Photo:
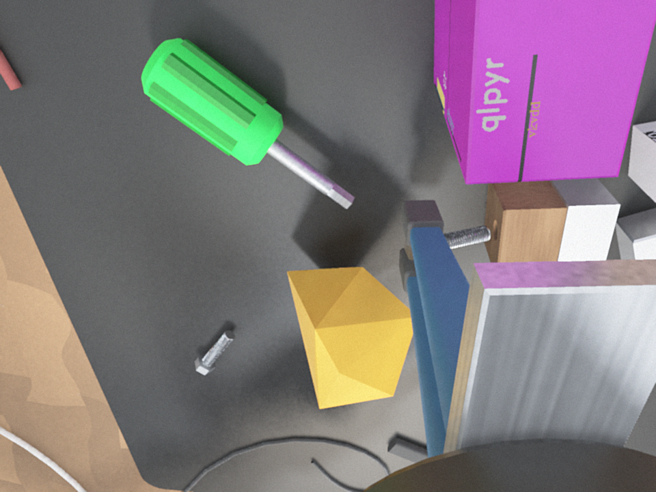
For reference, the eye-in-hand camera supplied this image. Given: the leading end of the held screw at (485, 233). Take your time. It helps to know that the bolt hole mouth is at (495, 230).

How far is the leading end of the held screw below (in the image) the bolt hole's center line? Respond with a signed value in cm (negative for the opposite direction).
+0.1
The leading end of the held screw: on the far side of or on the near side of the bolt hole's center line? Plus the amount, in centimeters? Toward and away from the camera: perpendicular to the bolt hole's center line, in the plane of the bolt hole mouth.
0.0 cm
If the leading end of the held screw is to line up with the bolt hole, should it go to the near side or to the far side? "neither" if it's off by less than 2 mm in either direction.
neither
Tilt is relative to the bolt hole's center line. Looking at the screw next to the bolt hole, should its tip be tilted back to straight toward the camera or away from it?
Its tip should be tilted back toward the camera.
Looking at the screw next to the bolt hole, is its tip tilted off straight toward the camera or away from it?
Its tip is tilted off away from the camera.
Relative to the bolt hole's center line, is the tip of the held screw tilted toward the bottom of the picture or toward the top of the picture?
Up
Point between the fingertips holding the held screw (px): (416, 235)
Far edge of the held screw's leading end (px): (481, 233)
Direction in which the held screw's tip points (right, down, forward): [0.94, -0.18, 0.29]
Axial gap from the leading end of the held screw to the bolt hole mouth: 0.3 cm
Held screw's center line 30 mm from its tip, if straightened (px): (403, 235)
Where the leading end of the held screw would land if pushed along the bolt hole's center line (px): (495, 232)
